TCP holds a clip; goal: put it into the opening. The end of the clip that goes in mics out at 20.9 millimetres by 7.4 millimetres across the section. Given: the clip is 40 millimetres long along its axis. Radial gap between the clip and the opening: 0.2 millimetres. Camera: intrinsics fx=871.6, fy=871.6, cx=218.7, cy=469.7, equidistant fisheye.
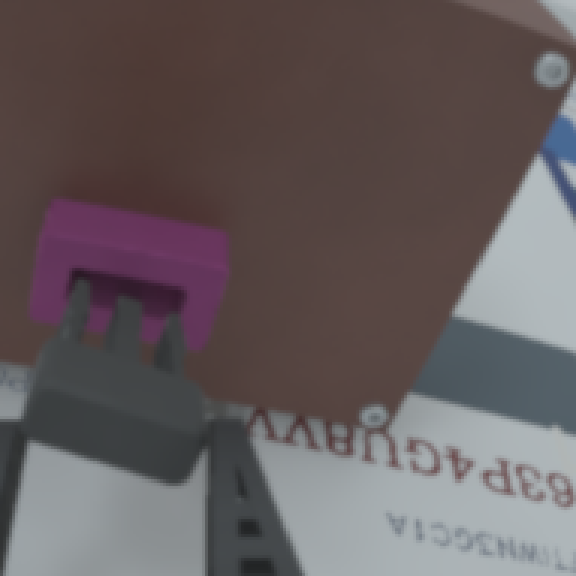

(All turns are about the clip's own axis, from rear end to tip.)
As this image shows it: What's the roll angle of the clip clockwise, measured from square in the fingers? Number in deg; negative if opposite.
23
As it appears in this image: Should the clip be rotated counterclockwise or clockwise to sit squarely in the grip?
Counterclockwise
